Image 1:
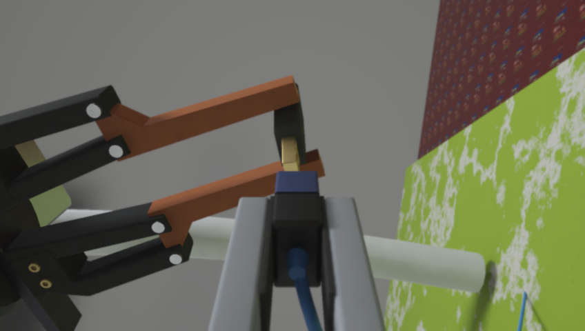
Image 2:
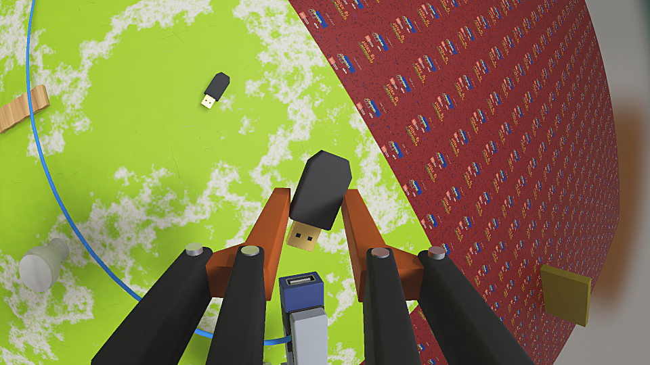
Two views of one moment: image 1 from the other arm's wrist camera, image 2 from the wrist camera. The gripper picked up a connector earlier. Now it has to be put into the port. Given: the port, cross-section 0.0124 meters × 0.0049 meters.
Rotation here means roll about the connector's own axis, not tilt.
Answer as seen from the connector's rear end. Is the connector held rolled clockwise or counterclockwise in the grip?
counterclockwise
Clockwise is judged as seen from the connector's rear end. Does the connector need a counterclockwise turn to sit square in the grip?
no
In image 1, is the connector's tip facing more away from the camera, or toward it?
toward
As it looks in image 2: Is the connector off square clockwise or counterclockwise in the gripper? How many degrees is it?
counterclockwise, 11°
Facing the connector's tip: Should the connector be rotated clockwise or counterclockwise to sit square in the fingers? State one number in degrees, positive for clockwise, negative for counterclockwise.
-11
